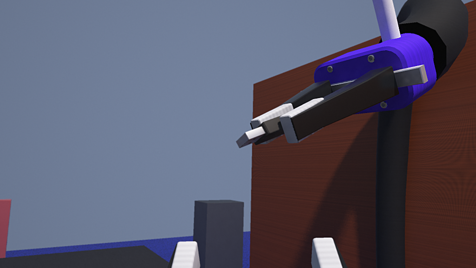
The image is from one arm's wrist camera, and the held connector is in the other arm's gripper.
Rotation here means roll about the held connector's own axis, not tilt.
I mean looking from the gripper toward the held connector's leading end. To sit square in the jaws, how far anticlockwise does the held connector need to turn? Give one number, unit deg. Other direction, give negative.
+23
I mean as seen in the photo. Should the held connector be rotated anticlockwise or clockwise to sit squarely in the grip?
clockwise
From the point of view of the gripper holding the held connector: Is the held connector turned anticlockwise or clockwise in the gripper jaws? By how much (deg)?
23 deg clockwise
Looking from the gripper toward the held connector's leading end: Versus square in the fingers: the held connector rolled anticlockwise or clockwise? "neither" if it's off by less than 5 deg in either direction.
clockwise
